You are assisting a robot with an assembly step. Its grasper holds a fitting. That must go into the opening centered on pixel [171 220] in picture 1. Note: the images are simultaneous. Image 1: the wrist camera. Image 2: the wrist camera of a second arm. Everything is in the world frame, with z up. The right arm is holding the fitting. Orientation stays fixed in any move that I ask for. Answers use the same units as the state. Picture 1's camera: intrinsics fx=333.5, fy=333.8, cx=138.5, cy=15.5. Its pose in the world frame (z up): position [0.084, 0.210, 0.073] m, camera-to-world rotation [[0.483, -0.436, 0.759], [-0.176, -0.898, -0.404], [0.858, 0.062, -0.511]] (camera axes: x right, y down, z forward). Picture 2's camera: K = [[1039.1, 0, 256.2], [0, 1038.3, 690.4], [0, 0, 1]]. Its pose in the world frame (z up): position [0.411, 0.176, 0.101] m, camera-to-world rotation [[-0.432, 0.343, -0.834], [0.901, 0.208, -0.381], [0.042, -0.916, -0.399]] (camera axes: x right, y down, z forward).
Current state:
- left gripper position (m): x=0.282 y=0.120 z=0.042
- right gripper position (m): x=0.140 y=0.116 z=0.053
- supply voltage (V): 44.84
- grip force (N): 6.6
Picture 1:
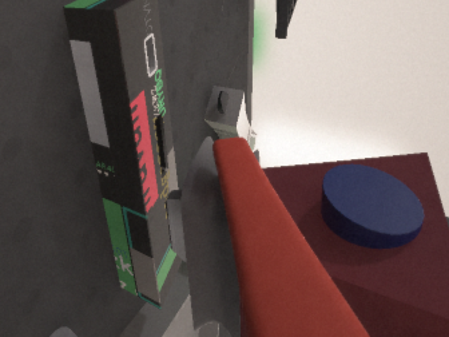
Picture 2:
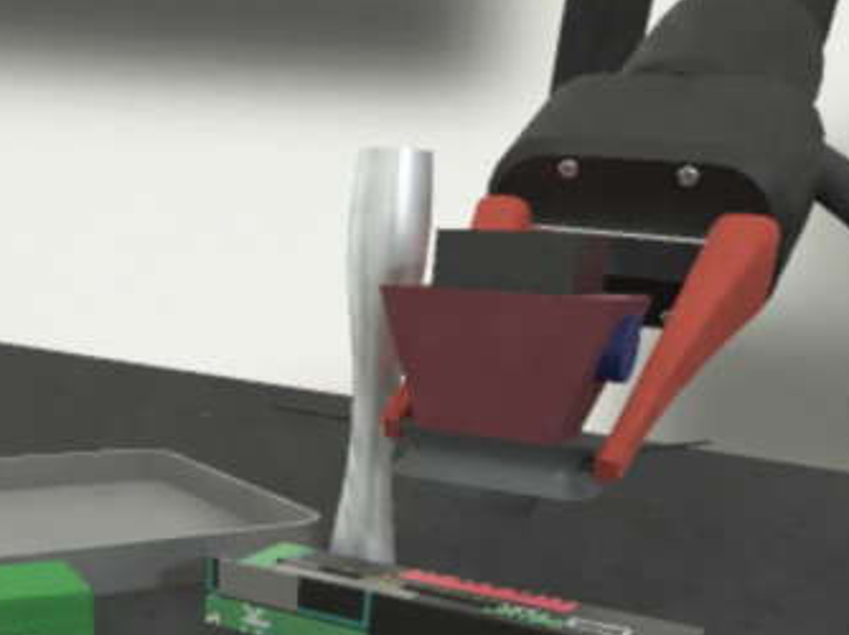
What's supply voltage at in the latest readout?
44.84 V
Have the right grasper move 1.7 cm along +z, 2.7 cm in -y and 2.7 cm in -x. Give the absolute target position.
x=0.113 y=0.089 z=0.070
